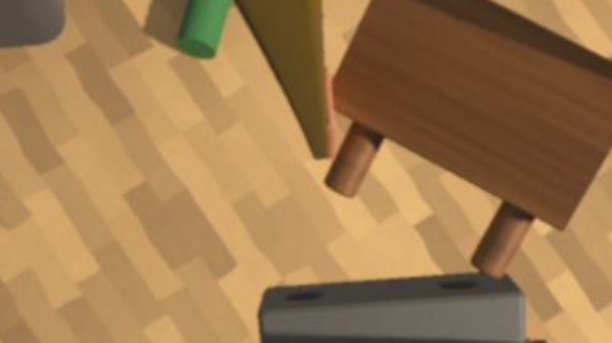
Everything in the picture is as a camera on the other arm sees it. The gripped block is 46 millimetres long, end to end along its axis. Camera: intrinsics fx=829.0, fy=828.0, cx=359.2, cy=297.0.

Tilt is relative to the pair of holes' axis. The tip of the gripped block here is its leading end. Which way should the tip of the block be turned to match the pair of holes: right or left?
Right

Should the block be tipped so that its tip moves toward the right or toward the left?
Its tip should move toward the right.

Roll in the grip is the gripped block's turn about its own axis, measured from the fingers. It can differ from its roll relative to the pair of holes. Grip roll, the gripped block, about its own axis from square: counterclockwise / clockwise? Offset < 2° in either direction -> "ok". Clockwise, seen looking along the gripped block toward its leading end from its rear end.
Clockwise

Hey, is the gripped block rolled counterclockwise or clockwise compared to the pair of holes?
Clockwise

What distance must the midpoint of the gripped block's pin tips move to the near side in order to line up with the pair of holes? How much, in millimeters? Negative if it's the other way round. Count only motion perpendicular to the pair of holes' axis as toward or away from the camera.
-9

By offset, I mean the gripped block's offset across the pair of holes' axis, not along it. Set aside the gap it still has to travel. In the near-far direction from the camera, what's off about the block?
It's too near the camera.
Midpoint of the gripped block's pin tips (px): (410, 230)
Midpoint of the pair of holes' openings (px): (381, 289)
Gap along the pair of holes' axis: 15 mm
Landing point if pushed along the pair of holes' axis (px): (413, 298)
